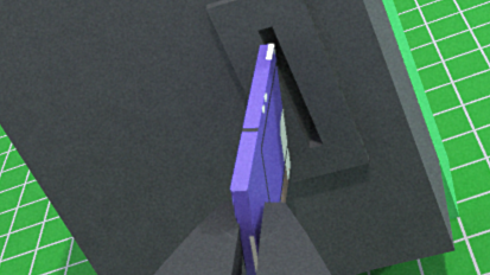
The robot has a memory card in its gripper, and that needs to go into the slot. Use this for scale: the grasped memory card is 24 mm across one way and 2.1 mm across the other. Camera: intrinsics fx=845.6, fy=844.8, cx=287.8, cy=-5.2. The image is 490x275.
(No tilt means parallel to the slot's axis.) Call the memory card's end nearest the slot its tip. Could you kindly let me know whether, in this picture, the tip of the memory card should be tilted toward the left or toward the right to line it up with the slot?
The tip should be tilted toward the left.

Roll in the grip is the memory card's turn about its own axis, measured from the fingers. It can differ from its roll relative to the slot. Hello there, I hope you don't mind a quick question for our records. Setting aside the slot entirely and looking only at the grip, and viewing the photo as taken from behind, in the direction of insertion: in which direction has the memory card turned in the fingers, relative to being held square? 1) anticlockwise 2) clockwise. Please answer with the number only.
1

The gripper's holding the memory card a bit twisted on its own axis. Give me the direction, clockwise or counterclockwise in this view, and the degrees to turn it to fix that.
Clockwise, 6.4°

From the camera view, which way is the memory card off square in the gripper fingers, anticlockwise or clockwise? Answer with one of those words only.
anticlockwise

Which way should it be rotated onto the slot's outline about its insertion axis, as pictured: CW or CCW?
CCW

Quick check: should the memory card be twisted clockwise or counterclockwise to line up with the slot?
counterclockwise

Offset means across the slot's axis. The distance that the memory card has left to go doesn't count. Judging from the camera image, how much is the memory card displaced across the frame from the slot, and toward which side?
2.3 mm toward the left

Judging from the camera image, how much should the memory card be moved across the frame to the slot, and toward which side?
2.3 mm toward the right

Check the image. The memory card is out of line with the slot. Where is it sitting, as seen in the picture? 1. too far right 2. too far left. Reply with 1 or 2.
2

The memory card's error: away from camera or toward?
Away from the camera.

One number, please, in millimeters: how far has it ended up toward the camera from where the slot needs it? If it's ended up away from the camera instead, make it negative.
-2.3 mm
